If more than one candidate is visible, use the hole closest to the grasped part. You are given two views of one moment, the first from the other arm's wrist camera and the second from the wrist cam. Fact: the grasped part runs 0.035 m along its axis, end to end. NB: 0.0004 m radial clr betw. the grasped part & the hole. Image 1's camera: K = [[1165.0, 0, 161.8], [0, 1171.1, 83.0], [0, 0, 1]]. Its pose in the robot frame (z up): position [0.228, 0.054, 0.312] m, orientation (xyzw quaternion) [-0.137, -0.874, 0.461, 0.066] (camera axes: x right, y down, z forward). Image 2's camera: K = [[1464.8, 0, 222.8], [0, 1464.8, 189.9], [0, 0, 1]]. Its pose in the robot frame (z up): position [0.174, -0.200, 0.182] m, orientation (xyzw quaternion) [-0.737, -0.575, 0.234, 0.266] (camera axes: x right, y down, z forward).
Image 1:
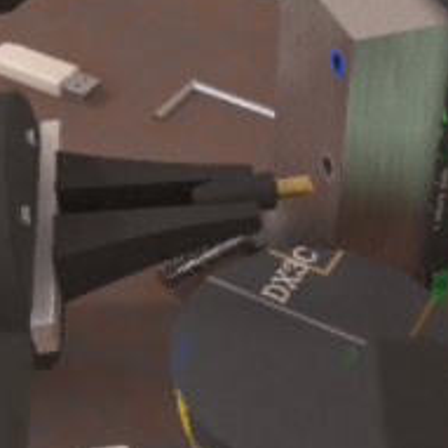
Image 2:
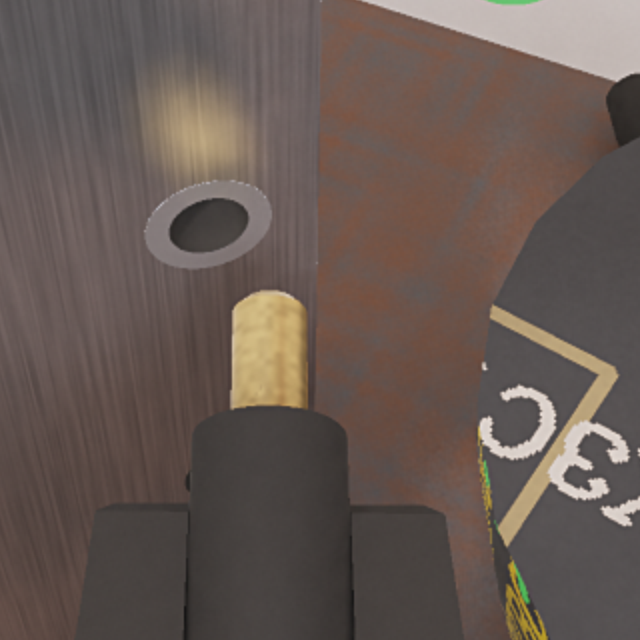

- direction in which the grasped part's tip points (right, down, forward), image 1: [0.99, -0.14, -0.04]
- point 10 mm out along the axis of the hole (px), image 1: (296,173)
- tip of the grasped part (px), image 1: (311,184)
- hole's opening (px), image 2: (208,225)
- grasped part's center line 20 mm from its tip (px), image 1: (243,194)
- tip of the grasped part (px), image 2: (269,303)
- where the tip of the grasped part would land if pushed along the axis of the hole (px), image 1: (331,180)
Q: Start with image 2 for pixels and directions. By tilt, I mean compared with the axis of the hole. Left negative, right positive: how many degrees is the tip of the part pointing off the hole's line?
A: 16°
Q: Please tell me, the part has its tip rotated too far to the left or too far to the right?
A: Too far to the right.
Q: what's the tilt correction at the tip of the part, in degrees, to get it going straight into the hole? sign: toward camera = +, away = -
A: -5°
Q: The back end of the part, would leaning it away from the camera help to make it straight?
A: No
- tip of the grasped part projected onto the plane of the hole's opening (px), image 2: (249,240)
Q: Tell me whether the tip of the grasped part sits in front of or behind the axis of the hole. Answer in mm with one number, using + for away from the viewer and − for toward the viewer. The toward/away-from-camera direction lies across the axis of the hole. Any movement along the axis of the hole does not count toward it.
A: 3.2
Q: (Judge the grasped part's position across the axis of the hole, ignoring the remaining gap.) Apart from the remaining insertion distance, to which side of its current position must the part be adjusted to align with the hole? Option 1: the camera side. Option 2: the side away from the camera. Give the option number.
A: 1
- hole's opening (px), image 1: (327,166)
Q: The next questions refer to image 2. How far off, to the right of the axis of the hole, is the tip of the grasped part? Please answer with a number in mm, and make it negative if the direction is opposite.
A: 2.6
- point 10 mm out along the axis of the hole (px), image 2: (239,329)
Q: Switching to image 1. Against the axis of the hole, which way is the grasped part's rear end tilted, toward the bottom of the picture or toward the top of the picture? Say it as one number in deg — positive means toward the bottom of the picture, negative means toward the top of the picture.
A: -4
